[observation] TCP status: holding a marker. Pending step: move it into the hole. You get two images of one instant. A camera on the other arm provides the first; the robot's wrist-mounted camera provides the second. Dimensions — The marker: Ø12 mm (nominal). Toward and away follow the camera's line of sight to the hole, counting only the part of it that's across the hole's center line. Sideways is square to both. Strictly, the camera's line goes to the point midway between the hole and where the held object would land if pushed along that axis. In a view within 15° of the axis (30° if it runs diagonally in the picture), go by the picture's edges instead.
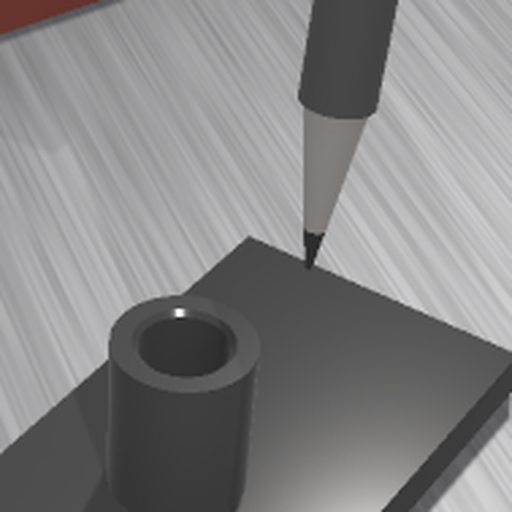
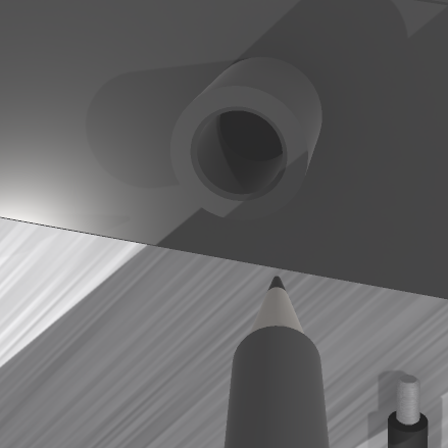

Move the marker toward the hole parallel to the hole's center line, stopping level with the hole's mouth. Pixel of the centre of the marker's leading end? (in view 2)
(288, 243)

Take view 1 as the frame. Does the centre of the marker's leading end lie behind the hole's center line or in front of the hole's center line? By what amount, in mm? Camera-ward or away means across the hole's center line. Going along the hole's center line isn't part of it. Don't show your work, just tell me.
2 mm behind

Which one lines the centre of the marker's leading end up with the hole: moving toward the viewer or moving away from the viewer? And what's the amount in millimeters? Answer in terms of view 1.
2 mm toward

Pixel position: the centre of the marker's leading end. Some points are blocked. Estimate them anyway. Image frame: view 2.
(276, 279)

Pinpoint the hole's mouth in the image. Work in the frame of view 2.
(238, 154)

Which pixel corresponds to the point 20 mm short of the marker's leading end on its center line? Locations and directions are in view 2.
(276, 338)

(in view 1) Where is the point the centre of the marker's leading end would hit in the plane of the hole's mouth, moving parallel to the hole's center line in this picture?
(298, 344)

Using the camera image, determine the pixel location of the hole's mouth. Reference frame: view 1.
(184, 342)

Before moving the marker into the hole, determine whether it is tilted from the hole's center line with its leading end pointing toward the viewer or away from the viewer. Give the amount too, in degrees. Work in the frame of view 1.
7.0 deg toward

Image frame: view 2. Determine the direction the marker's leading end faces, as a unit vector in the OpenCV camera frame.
[0.00, -0.26, 0.97]

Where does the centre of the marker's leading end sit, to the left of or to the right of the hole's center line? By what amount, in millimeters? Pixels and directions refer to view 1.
19 mm right

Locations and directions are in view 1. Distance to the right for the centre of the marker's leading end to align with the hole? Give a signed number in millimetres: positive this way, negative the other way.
-19

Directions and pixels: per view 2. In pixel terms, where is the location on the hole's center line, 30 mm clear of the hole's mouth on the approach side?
(202, 211)

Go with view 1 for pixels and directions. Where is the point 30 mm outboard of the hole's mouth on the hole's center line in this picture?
(193, 186)

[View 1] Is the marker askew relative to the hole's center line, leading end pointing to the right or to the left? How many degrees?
3.0 deg left

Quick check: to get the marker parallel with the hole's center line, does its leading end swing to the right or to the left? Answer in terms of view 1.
Right

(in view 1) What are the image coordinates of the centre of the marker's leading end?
(308, 267)
